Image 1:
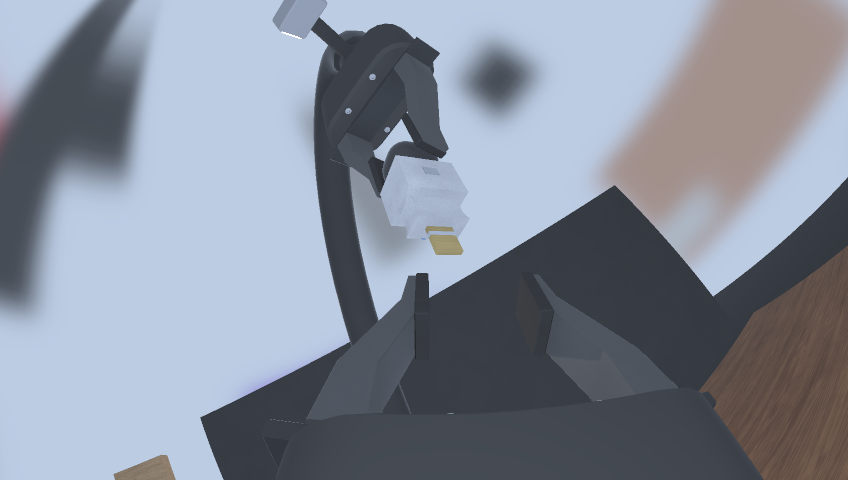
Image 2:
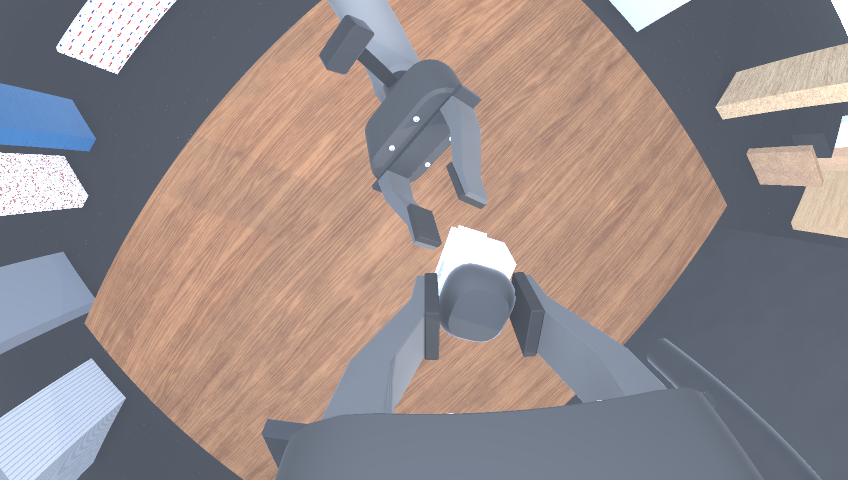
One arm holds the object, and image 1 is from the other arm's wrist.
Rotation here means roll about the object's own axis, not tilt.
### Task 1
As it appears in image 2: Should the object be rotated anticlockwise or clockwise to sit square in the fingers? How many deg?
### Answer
17 degrees anticlockwise

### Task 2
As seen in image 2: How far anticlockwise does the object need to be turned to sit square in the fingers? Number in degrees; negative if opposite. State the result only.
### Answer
17
